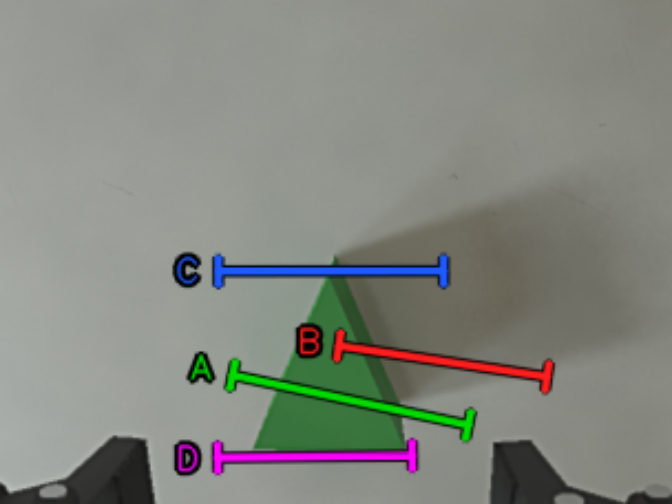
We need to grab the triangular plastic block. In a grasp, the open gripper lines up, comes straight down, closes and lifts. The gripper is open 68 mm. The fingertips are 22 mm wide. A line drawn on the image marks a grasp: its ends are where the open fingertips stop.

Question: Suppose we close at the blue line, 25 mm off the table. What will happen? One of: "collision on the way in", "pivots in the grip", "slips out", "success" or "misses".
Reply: success
